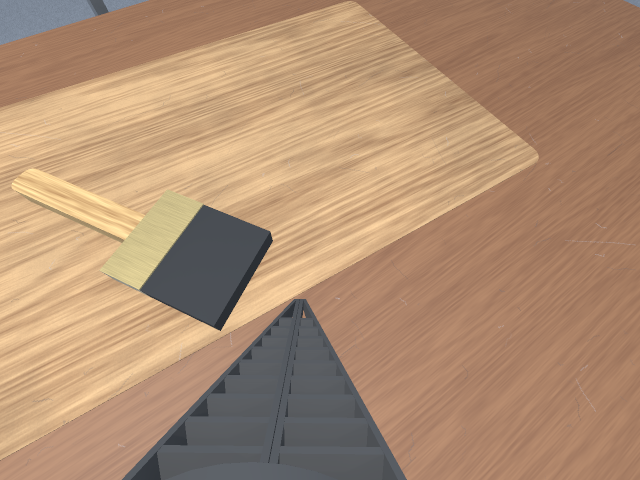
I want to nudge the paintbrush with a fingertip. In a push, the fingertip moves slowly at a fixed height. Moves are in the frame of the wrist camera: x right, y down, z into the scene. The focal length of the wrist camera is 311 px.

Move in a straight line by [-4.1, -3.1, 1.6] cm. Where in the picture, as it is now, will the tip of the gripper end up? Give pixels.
[231, 244]

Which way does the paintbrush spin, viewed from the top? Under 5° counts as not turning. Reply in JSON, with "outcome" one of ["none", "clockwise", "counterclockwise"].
{"outcome": "counterclockwise"}
